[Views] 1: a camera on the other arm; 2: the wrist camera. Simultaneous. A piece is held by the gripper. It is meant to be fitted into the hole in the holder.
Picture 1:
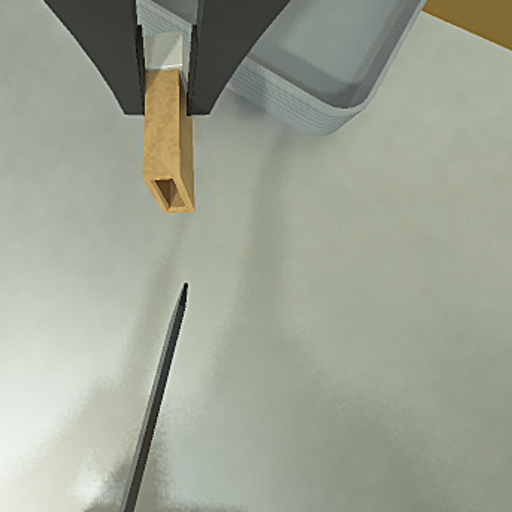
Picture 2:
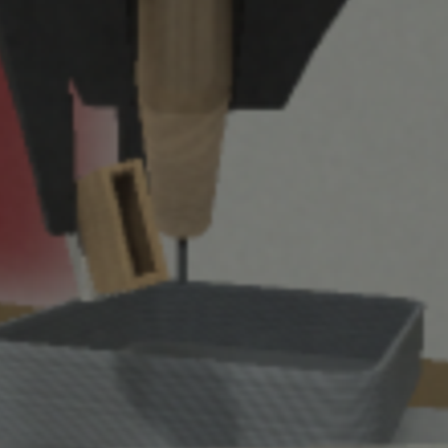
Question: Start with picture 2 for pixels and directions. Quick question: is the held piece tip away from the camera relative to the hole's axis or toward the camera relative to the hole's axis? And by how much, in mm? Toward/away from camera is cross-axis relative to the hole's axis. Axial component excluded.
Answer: Away, 2.4 mm
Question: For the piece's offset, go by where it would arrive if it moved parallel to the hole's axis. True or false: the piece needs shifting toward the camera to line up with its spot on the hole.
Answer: True
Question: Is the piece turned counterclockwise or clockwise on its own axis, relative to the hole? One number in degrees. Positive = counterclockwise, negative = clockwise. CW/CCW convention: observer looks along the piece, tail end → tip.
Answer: -15.8
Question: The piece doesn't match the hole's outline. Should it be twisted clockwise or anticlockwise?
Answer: anticlockwise
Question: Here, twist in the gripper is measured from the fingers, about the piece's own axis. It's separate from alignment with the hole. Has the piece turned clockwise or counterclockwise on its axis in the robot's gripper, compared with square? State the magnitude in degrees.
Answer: 0.0 deg
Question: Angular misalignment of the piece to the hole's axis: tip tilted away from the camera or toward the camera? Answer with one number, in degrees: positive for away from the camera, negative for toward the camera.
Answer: 14.2
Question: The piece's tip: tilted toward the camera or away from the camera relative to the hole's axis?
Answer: Away
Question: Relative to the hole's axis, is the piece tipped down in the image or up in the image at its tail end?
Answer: Up
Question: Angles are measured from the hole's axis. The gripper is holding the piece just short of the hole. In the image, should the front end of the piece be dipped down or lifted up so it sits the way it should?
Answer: up
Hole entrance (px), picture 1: [171, 196]
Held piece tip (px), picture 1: [184, 287]
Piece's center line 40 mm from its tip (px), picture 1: [142, 448]
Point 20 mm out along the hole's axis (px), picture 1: [171, 261]
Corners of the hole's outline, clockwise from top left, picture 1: [153, 181], [172, 180], [185, 209], [169, 210]
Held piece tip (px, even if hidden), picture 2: [182, 241]
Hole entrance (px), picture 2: [134, 223]
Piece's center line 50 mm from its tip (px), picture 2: [182, 196]
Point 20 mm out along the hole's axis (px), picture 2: [156, 216]
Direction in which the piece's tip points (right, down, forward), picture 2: [-0.03, 0.23, 0.97]
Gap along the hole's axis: 26.1 mm
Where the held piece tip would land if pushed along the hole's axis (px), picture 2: [151, 248]
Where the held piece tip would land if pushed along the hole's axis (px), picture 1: [183, 203]
